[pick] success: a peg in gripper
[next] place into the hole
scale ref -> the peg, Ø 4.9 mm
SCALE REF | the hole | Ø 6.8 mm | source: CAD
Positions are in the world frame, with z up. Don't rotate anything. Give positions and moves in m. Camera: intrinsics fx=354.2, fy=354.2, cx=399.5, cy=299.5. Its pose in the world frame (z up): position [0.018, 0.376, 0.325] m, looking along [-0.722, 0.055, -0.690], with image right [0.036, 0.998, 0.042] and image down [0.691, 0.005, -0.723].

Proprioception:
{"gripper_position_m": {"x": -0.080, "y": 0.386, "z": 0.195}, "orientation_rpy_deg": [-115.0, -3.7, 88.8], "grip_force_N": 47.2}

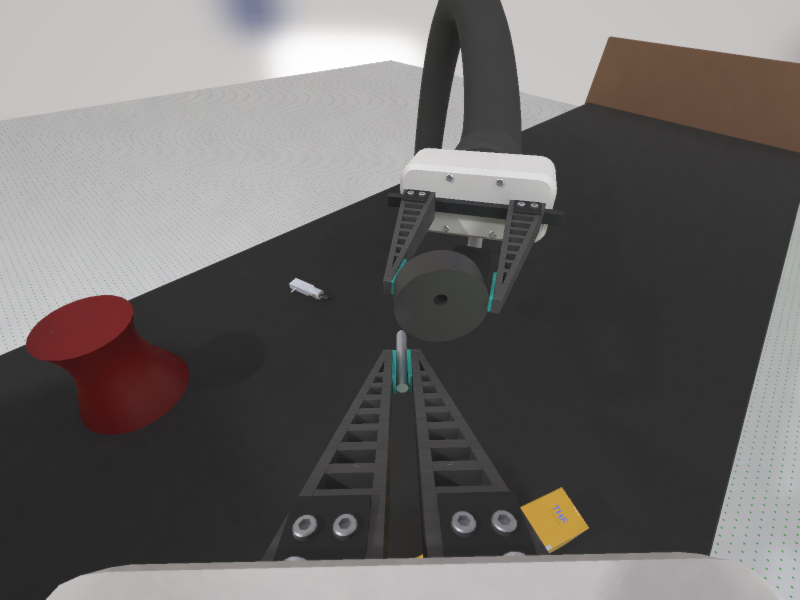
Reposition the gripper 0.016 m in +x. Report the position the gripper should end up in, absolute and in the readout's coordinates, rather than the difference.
{"x": -0.064, "y": 0.386, "z": 0.195}
